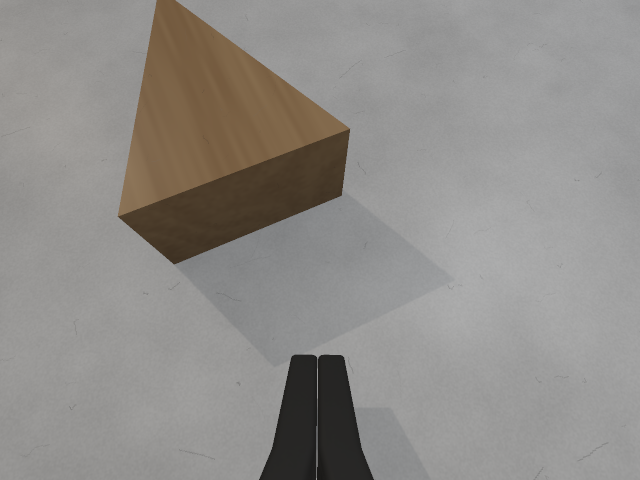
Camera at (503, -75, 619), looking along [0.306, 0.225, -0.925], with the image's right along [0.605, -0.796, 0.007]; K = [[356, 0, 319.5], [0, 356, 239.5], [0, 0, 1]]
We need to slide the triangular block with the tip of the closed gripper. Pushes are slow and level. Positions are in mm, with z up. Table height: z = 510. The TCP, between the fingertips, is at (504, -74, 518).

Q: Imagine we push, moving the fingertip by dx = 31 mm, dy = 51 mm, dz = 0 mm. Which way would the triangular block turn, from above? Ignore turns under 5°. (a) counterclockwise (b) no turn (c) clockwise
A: b
